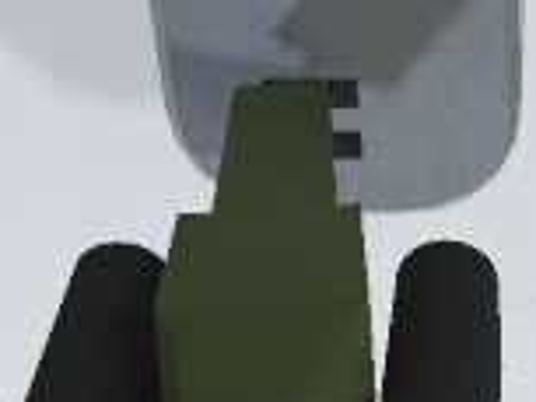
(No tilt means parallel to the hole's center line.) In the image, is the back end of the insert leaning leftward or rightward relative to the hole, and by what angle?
Rightward, 2°
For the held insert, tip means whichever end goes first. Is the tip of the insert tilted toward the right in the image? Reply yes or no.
no
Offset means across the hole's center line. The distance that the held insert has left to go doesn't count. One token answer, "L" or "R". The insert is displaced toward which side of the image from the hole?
L
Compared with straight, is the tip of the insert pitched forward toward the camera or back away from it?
The tip is pitched back away from the camera.
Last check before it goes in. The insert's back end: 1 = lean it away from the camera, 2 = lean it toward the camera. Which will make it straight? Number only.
1
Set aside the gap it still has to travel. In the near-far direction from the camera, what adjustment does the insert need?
Move it farther from the camera.
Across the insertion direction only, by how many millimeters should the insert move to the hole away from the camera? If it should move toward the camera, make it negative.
+0.6 mm
